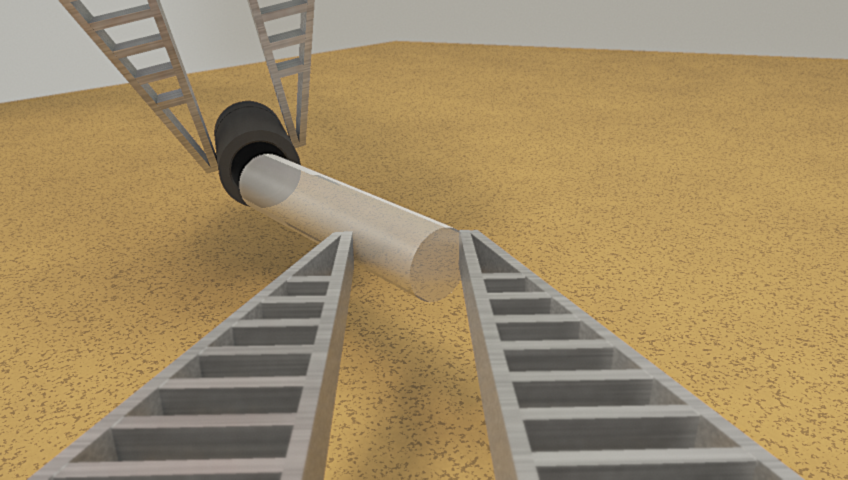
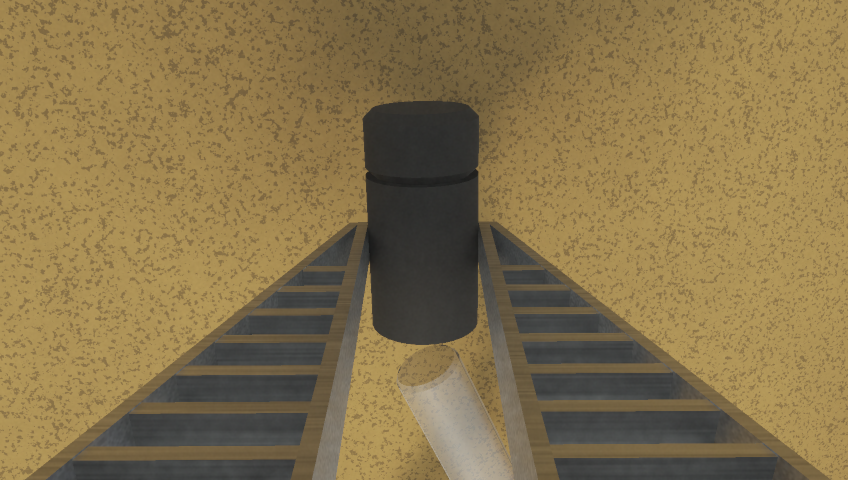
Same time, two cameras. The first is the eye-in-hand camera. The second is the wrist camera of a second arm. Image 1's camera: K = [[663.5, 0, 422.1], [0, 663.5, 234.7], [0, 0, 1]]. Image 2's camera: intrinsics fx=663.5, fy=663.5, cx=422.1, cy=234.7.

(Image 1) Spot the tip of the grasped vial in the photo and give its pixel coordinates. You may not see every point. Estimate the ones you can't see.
(264, 181)
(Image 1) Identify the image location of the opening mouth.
(260, 169)
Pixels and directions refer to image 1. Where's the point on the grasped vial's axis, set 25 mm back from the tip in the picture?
(322, 209)
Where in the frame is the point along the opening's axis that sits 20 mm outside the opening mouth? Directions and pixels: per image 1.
(268, 194)
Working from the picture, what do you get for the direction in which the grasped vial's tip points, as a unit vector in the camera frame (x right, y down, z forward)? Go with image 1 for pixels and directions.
[-0.65, -0.29, 0.70]
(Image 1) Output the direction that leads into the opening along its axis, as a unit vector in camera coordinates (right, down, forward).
[-0.30, -0.36, 0.88]
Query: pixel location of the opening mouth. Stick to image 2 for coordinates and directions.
(425, 319)
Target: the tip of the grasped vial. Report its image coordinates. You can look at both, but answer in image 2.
(425, 364)
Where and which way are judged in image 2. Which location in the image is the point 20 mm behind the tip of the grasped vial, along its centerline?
(464, 438)
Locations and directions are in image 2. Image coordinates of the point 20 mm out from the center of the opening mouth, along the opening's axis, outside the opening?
(427, 409)
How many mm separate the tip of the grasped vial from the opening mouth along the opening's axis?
10 mm
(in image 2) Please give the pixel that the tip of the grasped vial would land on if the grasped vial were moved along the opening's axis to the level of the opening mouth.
(424, 319)
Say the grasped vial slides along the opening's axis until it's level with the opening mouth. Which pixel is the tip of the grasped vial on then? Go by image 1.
(260, 170)
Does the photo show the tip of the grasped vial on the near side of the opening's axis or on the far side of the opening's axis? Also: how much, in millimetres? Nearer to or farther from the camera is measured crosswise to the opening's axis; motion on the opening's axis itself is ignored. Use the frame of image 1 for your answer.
0 mm
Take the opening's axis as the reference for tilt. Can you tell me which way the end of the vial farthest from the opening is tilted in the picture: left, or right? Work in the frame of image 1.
Right
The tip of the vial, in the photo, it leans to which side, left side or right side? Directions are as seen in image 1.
left
